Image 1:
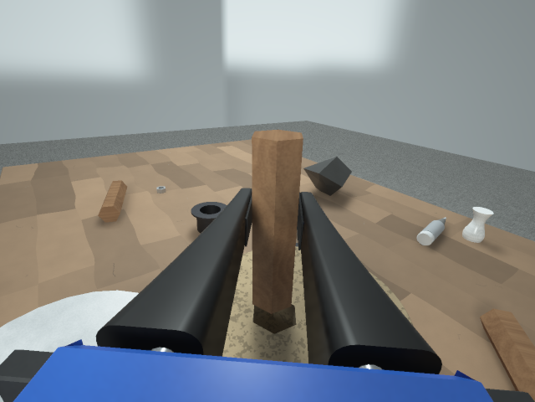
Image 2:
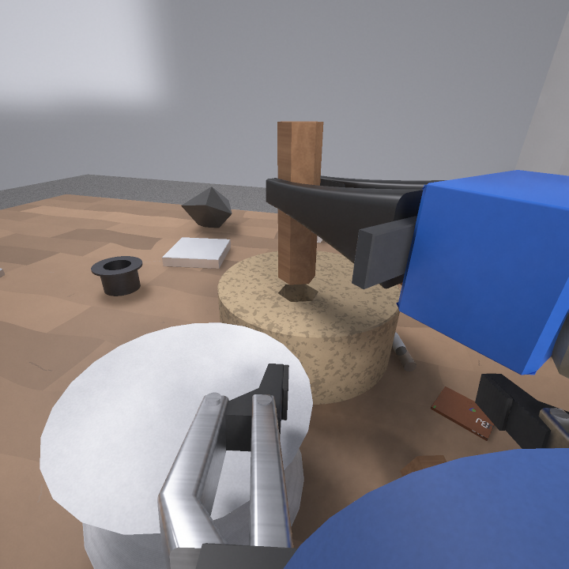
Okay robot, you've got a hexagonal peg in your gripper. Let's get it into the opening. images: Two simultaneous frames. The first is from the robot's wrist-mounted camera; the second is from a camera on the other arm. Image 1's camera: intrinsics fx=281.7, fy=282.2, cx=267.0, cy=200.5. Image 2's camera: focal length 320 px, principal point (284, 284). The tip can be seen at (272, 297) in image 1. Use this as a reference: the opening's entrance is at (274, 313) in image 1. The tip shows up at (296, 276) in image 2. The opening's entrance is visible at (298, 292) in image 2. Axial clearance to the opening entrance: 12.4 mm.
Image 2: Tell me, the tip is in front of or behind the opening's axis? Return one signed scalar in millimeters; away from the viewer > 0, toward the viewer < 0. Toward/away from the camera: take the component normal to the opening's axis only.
-1.3
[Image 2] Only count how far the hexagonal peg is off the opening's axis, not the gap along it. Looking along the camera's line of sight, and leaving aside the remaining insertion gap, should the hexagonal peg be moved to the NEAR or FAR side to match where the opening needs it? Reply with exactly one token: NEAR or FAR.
FAR
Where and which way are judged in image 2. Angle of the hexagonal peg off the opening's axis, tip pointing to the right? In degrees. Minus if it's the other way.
1
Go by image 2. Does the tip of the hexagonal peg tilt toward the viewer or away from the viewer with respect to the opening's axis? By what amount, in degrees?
away, 1°
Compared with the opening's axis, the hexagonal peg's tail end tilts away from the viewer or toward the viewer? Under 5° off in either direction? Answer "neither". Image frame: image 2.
neither
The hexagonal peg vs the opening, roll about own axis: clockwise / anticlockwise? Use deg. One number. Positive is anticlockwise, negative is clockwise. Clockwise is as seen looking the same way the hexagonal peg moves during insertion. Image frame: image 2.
-1
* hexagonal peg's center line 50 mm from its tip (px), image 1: (274, 219)
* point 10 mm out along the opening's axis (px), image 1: (275, 300)
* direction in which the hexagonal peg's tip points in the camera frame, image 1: [-0.02, 0.91, 0.41]
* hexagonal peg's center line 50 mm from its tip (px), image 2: (298, 201)
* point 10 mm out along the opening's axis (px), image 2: (299, 279)
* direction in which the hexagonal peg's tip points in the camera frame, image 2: [0.00, 0.88, 0.48]
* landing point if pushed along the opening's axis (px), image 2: (296, 293)
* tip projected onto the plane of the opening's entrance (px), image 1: (271, 313)
